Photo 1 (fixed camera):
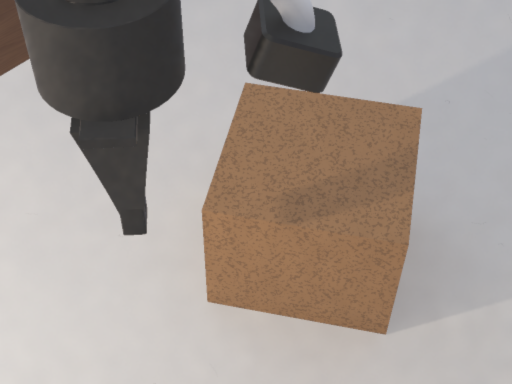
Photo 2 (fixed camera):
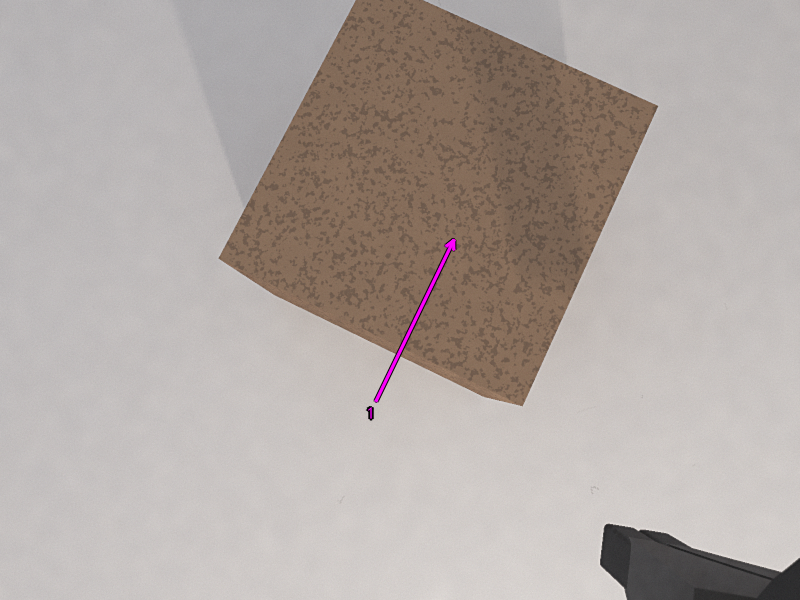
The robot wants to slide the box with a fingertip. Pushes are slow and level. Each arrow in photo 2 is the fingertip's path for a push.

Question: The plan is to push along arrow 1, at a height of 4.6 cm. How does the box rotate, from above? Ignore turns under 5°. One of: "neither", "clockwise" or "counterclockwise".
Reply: counterclockwise
